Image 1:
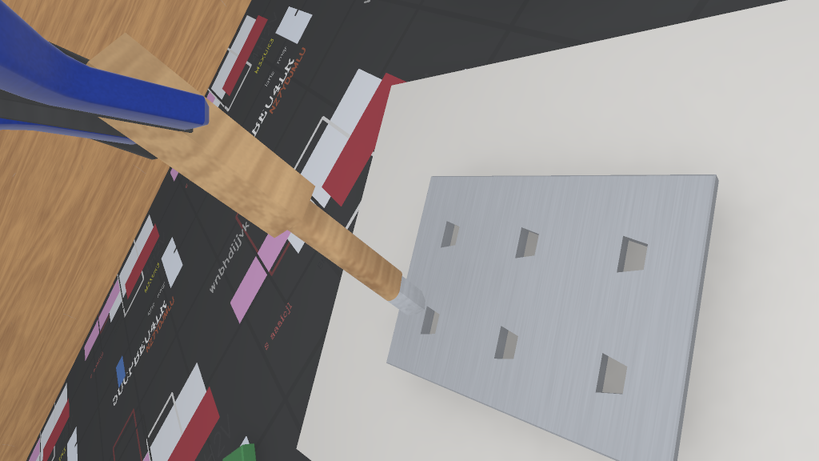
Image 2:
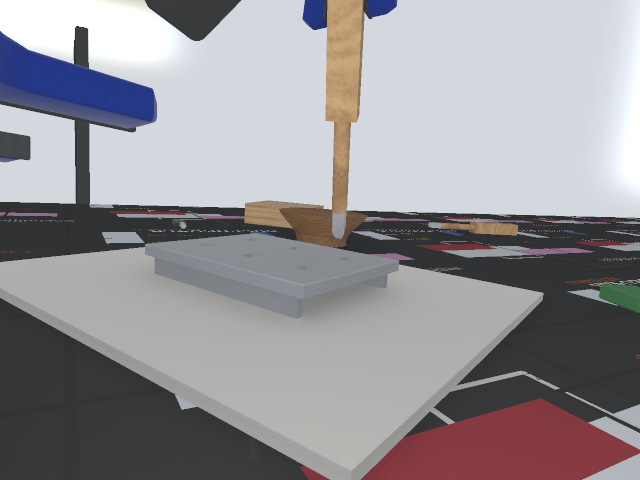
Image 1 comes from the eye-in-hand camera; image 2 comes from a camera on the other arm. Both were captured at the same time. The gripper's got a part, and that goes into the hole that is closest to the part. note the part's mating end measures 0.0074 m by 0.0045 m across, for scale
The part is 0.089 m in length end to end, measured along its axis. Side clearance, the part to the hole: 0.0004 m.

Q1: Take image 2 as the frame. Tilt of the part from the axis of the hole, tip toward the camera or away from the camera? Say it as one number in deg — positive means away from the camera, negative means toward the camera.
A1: 21
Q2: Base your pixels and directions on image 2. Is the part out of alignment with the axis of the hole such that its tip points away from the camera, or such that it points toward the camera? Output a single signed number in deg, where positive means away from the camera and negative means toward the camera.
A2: 21
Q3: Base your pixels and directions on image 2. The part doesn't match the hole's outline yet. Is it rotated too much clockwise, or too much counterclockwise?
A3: It's rotated too much counterclockwise.
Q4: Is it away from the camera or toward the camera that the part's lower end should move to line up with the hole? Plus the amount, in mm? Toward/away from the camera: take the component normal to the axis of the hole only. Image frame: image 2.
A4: away, 2.0 mm
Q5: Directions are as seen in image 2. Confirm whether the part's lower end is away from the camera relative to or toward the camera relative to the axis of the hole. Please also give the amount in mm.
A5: toward, 2.0 mm
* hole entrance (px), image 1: (430, 322)
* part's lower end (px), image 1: (421, 306)
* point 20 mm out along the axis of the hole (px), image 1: (383, 313)
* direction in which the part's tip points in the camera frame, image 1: [0.65, 0.56, 0.51]
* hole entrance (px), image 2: (348, 258)
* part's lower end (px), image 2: (338, 236)
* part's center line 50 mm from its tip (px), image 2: (343, 101)
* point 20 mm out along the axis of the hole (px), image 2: (352, 207)
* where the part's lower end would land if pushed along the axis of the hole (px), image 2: (336, 258)
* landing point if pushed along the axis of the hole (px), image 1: (440, 310)
